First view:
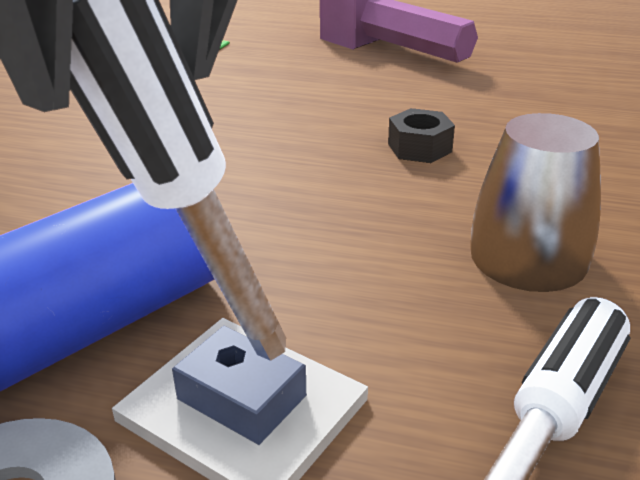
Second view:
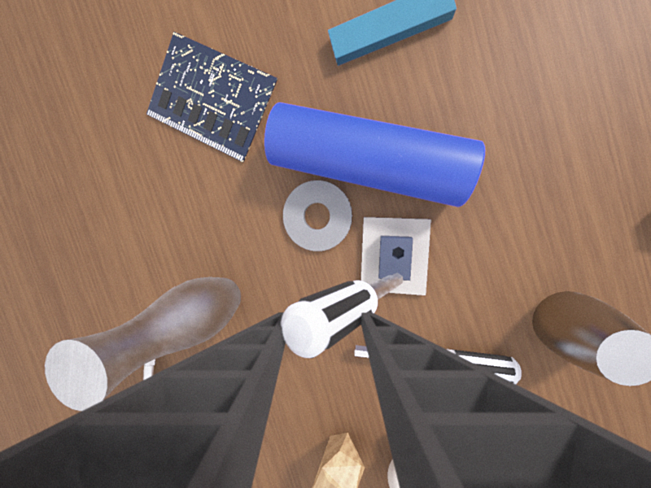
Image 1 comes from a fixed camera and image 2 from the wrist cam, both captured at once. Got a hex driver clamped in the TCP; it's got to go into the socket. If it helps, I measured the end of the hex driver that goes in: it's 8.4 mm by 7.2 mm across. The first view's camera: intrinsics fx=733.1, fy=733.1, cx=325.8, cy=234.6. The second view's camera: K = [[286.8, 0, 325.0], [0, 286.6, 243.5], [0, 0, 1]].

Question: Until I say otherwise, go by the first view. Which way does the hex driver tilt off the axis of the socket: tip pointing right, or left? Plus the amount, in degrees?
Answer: right, 15 degrees
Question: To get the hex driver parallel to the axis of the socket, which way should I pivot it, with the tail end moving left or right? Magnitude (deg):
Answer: right, 15 degrees
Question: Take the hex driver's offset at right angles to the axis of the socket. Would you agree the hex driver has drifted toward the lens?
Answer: Yes
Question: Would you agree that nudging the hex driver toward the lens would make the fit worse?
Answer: Yes
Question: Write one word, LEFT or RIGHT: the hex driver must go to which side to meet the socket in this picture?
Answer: LEFT
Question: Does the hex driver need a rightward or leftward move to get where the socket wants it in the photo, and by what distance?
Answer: Leftward, 11 mm
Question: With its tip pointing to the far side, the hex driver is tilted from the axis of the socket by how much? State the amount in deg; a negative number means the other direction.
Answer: 13
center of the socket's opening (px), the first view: [230, 356]
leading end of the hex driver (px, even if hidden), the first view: [272, 347]
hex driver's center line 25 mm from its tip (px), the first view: [241, 288]
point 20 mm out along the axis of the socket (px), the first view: [224, 297]
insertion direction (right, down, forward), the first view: [0.00, 0.83, 0.55]
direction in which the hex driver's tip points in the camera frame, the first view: [0.22, 0.64, 0.73]
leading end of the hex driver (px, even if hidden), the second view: [397, 279]
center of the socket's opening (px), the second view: [398, 252]
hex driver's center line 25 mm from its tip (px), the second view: [384, 285]
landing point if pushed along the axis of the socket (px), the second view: [396, 275]
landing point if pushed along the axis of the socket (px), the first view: [274, 379]
